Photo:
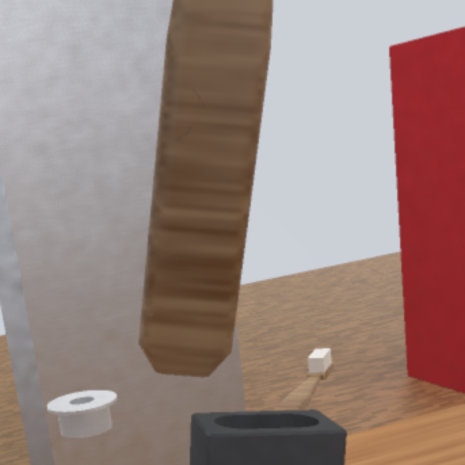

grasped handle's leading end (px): (182, 372)
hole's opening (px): (266, 421)
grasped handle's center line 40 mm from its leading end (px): (213, 92)
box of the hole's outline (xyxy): [214, 413, 319, 429]
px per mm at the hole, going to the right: 6.4
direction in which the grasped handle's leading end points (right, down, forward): [-0.08, 0.94, 0.34]
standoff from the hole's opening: 8.6 mm
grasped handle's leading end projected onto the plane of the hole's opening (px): (180, 426)
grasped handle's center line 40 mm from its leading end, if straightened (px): (189, 93)

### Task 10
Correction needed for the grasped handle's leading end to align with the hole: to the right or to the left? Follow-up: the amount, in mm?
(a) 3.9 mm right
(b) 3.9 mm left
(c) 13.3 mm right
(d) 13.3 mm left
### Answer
c

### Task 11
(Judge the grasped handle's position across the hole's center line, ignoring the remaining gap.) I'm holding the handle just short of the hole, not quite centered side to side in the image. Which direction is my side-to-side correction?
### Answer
Rightward.

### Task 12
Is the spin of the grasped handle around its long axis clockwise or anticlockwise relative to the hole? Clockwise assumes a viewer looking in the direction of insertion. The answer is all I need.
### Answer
clockwise

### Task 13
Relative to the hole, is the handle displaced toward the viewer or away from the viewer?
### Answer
Toward the viewer

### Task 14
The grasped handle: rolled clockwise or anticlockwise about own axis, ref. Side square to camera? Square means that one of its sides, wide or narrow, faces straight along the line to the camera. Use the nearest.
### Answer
anticlockwise
